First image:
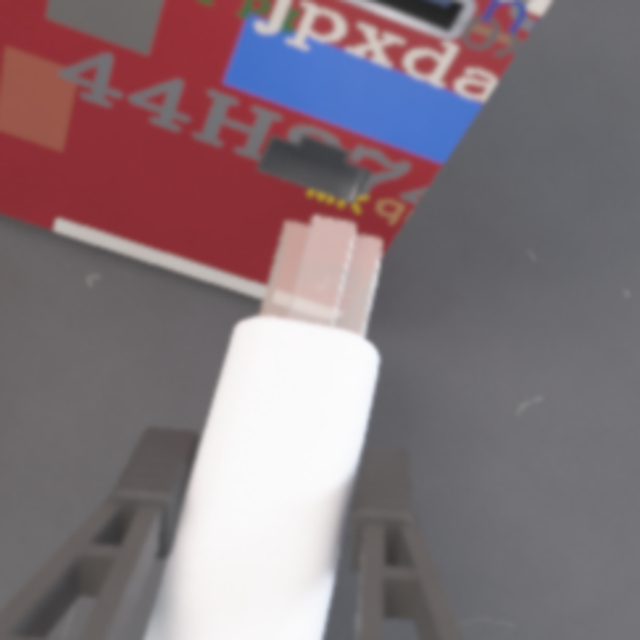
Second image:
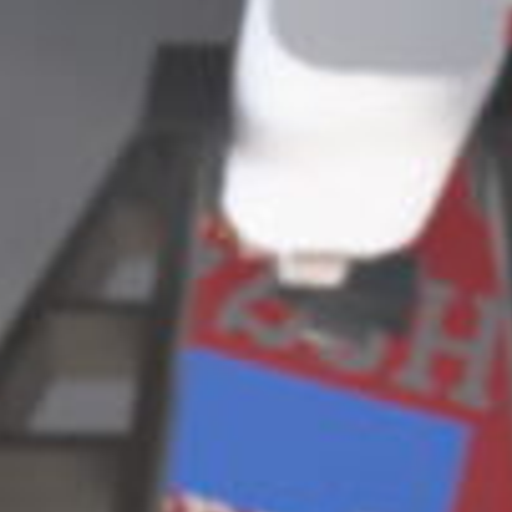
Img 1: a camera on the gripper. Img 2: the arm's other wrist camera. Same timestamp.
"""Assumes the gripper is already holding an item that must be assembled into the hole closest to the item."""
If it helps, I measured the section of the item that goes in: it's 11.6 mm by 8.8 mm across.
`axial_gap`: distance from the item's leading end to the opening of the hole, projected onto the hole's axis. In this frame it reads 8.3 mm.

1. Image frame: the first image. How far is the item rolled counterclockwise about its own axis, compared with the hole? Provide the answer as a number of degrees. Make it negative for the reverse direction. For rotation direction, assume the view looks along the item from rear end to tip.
15
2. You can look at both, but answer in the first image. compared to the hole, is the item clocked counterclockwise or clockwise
counterclockwise
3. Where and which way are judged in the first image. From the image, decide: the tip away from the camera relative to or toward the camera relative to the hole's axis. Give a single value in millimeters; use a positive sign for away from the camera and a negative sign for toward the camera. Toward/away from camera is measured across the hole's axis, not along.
2.4
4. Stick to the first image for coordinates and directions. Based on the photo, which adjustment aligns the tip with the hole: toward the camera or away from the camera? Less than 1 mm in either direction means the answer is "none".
toward
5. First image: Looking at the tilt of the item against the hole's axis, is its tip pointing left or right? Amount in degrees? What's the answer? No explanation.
0°
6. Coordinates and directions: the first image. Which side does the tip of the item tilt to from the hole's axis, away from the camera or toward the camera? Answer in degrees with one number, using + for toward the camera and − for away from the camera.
0
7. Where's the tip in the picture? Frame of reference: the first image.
(333, 244)
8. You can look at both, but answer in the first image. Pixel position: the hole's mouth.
(313, 170)
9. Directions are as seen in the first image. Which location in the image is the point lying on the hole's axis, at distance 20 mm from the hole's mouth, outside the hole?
(276, 306)
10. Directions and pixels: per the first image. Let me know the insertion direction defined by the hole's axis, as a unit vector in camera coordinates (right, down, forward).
[0.13, -0.81, 0.57]
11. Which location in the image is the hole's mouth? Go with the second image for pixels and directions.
(349, 279)
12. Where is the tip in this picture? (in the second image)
(309, 220)
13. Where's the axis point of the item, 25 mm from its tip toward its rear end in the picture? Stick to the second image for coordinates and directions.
(338, 133)
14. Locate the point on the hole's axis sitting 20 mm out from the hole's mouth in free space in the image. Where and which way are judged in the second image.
(374, 218)
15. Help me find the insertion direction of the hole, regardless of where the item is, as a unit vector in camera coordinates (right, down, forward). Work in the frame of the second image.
[-0.10, 0.36, 0.93]
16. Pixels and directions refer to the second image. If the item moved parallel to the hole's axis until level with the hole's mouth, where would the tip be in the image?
(301, 246)
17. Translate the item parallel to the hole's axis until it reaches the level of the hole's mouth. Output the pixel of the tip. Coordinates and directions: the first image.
(347, 190)
